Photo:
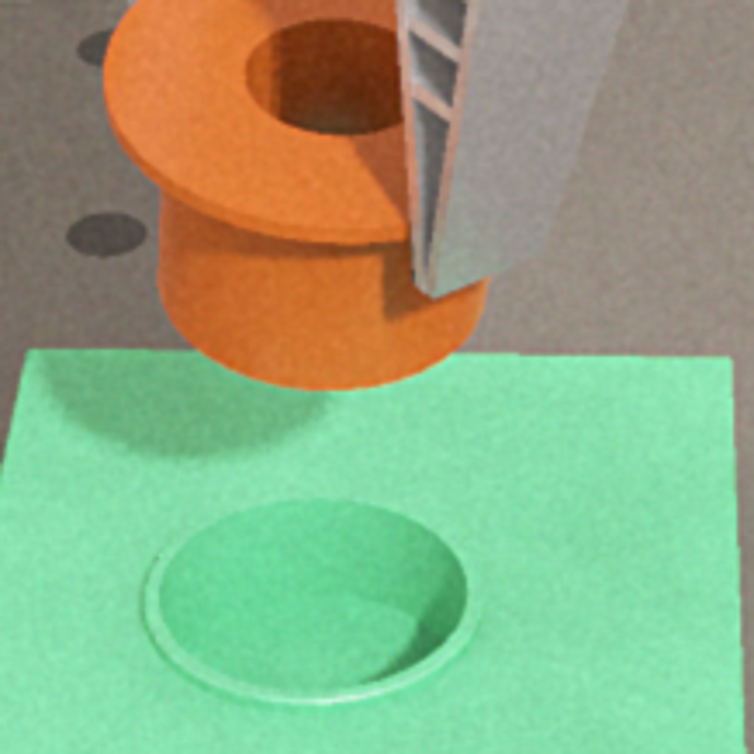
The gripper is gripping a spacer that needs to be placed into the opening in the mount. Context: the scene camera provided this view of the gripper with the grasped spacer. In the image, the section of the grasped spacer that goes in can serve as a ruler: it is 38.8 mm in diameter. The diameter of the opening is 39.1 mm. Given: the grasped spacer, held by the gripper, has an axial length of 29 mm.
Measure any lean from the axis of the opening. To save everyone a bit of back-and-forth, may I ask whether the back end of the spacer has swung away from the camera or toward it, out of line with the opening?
Toward
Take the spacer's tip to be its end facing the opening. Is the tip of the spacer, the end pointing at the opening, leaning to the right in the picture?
No
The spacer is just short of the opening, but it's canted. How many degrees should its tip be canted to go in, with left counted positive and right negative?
-4°
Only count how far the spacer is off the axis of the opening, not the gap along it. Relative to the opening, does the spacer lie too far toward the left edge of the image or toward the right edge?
It lies too far toward the right edge.
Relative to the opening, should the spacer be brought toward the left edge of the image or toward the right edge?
It should be brought toward the left edge.
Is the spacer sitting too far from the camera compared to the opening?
Yes
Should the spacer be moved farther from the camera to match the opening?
No
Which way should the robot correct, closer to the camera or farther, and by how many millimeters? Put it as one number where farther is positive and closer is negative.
-1 mm
